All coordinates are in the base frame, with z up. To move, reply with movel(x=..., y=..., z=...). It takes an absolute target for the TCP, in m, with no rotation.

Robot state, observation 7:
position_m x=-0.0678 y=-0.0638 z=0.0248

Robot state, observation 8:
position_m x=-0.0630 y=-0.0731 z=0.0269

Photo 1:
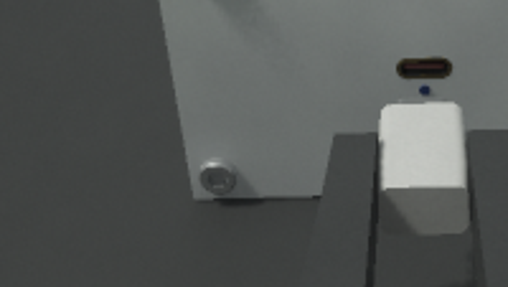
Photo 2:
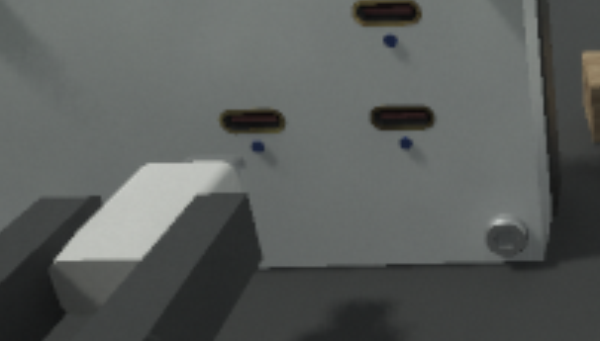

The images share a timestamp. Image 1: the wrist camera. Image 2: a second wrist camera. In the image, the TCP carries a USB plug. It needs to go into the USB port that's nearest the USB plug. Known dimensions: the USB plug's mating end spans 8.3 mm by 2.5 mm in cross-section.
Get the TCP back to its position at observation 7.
movel(x=-0.0678, y=-0.0638, z=0.0248)
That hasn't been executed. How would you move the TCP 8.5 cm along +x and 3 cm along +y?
movel(x=0.0220, y=-0.0431, z=0.0269)
